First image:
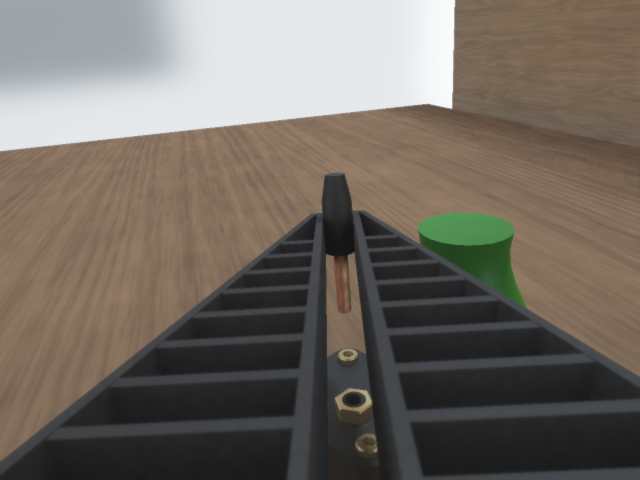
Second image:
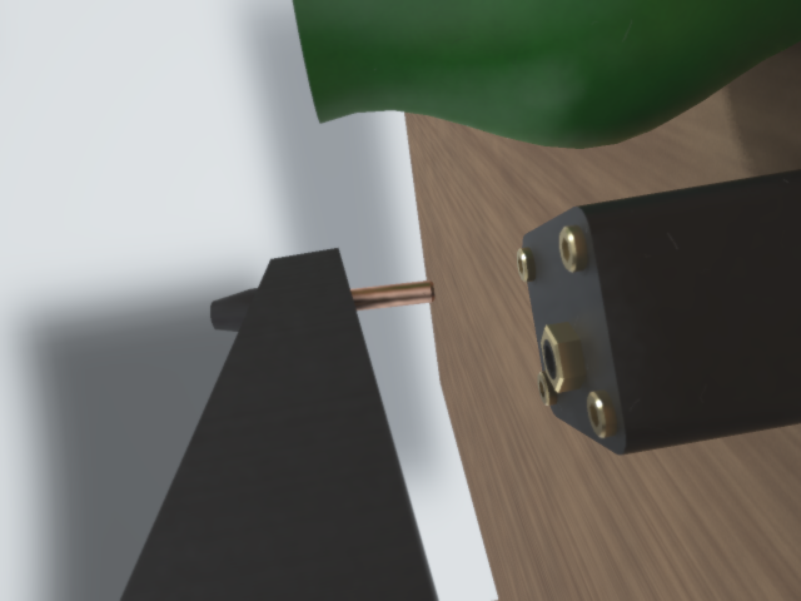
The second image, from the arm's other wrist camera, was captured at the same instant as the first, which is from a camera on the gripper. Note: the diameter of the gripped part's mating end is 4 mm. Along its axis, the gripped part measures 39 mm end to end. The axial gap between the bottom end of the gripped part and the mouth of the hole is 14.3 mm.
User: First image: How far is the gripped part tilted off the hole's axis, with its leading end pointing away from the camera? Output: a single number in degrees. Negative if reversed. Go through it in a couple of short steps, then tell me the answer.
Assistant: If it were straight, the gripped part would be seen about 60° from end-on
It's seen about 66° from end-on
Its rear end leans 66 - 60 = 6° further from the camera, so its leading end points nearer to the camera
Answer: -6

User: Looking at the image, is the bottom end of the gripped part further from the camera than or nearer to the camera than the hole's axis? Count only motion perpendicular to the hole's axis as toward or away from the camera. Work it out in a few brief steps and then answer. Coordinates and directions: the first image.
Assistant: The first image: leading end at [344, 311], hole at [353, 399]
The second image: leading end at [434, 290], hole at [549, 359]
Let g be the gap along the axis, d the offset away from the first image's camera, and s the offset to the right in the first image
s ≈ -1.1 mm
In the first image it looks 24.1 mm out along the axis: 0.77 g + 0.63 d = 24.1
In the second image it looks -15.2 mm across the axis (down is positive): -0.77 d - 0.64 s = -15.2
Solving: g = 14.4 mm, d = 20.7 mm
Answer: Further

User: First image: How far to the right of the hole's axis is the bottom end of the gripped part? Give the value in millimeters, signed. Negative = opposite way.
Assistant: -1.1

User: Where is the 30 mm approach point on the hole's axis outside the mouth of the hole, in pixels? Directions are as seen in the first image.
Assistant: [347, 296]

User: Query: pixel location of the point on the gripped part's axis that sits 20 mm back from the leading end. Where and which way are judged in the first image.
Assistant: [339, 244]

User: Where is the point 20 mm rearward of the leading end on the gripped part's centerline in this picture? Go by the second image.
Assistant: [322, 303]

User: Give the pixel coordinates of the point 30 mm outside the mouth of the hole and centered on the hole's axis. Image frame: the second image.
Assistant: [354, 392]

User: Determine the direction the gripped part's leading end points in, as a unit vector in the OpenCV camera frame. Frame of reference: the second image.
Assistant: [0.99, -0.11, -0.05]

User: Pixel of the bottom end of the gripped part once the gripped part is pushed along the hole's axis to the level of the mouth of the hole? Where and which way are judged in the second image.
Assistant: [514, 277]

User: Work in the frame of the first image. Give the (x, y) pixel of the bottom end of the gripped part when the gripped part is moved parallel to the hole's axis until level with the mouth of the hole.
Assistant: [347, 353]

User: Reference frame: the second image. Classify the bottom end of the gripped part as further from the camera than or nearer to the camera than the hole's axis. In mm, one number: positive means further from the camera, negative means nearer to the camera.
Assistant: 15.0

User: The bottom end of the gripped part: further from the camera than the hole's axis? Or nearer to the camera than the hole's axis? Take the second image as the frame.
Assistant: Further
